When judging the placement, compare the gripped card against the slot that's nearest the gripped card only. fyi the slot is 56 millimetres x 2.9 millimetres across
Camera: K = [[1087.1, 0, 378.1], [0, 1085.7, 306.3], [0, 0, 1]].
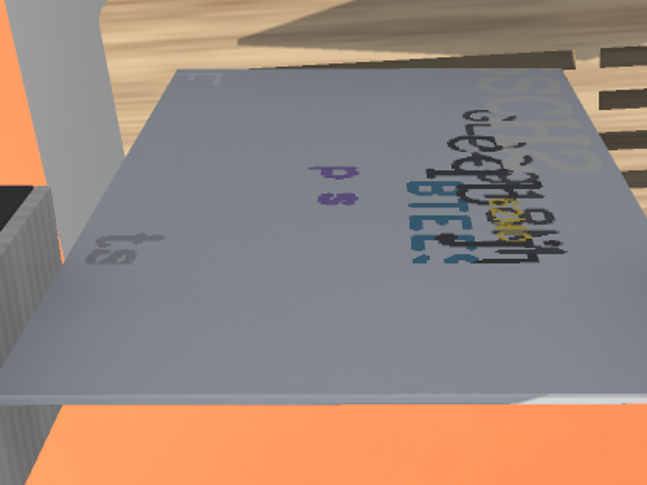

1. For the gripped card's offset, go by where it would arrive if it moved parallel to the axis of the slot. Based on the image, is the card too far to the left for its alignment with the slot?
Yes

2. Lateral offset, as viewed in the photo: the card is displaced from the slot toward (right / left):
Left

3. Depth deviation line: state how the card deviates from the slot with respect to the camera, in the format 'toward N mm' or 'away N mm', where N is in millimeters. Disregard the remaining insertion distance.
toward 0.8 mm

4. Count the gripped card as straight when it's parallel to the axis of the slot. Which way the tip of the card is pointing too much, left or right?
It points too much to the left.

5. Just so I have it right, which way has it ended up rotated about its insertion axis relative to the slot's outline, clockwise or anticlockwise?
Clockwise

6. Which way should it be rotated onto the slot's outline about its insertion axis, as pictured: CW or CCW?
CCW

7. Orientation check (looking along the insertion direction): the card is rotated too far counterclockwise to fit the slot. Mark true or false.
False
